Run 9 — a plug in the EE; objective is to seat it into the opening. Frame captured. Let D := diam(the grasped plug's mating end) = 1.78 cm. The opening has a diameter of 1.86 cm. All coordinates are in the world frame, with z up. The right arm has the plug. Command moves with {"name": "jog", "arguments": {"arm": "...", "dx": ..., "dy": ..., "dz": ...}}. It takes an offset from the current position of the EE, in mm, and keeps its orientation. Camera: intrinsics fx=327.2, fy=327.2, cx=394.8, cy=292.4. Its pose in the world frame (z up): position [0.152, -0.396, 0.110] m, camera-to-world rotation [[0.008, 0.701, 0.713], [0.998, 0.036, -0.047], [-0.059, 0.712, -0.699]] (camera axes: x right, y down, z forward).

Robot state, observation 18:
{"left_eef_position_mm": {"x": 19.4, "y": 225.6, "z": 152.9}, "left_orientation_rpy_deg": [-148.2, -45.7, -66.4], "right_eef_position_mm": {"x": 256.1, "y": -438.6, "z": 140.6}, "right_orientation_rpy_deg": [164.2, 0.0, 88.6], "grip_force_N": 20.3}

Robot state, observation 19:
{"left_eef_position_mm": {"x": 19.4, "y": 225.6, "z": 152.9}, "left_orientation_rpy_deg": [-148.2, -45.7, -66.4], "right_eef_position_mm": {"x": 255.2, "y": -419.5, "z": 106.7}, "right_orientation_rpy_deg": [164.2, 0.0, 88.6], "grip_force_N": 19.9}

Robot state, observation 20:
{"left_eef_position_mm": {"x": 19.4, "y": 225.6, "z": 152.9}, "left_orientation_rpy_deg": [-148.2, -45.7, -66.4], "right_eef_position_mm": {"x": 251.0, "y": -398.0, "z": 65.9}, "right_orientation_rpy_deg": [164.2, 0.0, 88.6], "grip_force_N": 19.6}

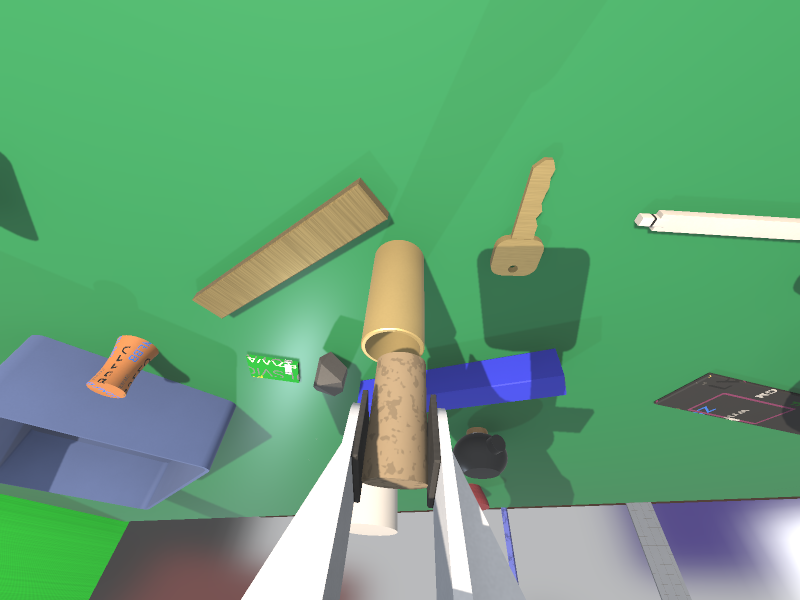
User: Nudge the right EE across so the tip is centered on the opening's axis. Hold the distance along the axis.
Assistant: {"name": "jog", "arguments": {"arm": "right", "dx": -7.1, "dy": -3.1, "dz": 0.0}}
